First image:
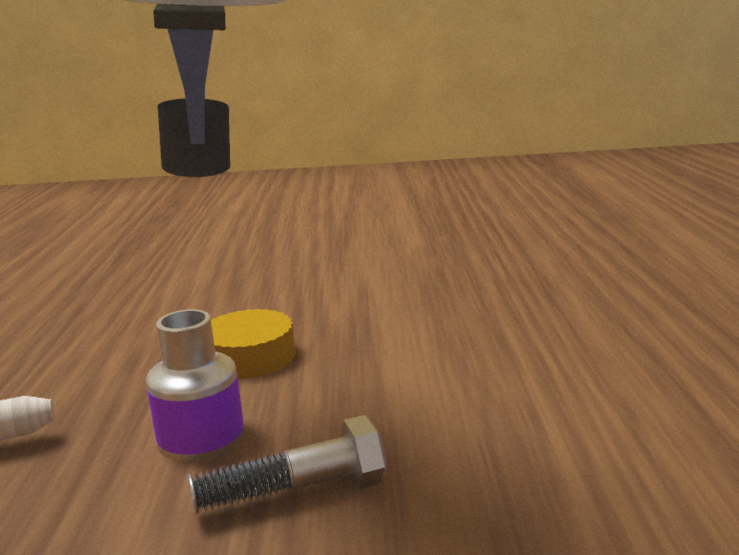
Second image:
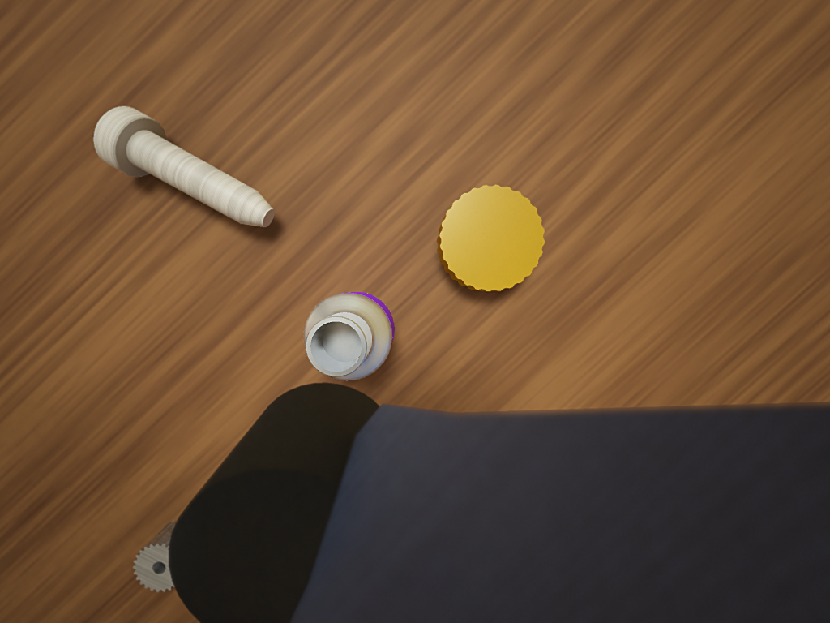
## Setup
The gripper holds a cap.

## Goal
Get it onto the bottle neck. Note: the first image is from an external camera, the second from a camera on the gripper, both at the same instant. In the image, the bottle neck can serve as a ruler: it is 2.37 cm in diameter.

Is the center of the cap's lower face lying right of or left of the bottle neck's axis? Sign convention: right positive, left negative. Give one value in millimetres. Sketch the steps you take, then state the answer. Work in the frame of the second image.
Leading end at (326, 448), bottle neck at (336, 346)
Gap along the axis ≈ 67.2 mm
Pushed straight on, it lands at (366, 369)
Its miss has a component of 30.0 px right
Scale that way ≈ 2.62 px/mm
Offset = 30.0 / 2.62 = 11.5 mm
Final answer: 11.5

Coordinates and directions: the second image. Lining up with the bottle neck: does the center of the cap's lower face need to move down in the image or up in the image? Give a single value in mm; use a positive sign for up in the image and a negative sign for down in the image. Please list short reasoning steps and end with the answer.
Leading end at (326, 448), bottle neck at (336, 346)
Gap along the axis ≈ 67.2 mm
Pushed straight on, it lands at (366, 369)
Its miss has a component of 23.0 px down in the image
Scale that way ≈ 2.58 px/mm
Offset = 23.0 / 2.58 = 8.9 mm
Final answer: 8.9

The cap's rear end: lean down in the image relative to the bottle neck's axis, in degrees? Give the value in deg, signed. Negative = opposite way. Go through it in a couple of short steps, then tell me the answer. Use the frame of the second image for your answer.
Leading end at (326, 448)
20 mm back along its center line: (295, 533)
If it were straight, that would be at (293, 514)
The difference has a component of 19.7 px down in the image
At about 6.9 px/mm, that's 19.7 / 6.9 = 2.9 mm
Its rear end leans asin(2.9 / 20) = 8° that way, so its leading end points up in the image
Final answer: 8
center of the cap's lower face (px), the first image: (196, 166)
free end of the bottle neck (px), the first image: (183, 319)
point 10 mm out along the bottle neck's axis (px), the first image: (180, 298)
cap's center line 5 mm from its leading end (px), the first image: (195, 154)
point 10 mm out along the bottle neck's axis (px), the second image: (330, 351)
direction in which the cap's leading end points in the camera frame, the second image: [-0.02, -0.21, 0.98]
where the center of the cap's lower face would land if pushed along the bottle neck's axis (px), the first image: (216, 315)

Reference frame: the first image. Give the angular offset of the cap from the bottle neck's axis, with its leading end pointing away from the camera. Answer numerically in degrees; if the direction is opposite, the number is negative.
7

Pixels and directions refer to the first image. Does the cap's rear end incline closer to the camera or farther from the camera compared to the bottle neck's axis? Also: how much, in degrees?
7° closer
